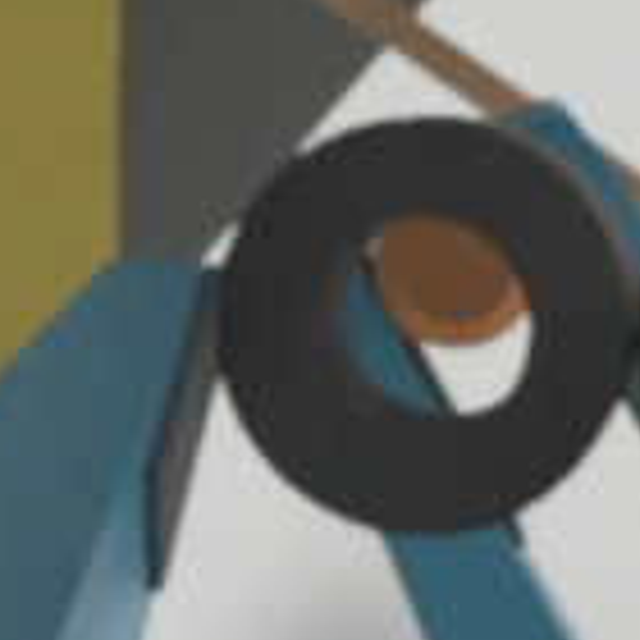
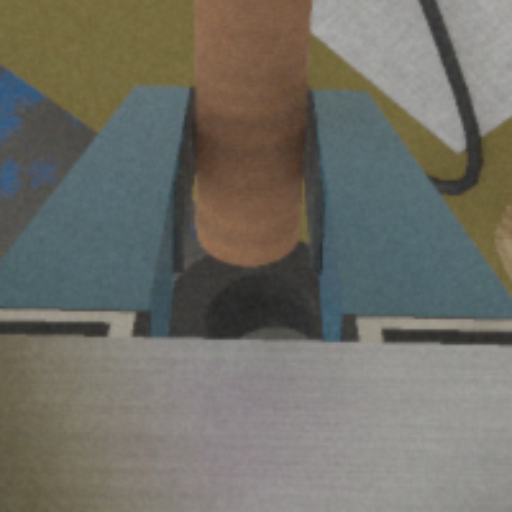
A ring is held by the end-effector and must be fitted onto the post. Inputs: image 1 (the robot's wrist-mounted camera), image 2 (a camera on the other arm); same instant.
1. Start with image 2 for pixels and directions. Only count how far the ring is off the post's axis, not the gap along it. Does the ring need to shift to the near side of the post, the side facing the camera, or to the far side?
far
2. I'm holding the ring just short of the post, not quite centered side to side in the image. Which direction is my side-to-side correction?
Leftward.
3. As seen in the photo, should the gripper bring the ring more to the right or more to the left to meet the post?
It should bring it more to the left.
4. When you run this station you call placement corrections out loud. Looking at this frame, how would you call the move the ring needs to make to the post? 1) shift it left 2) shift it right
1
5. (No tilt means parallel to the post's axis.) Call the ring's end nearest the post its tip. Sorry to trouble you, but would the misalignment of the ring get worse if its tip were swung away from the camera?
No
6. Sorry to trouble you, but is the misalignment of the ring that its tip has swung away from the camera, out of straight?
No
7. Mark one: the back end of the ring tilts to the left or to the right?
right
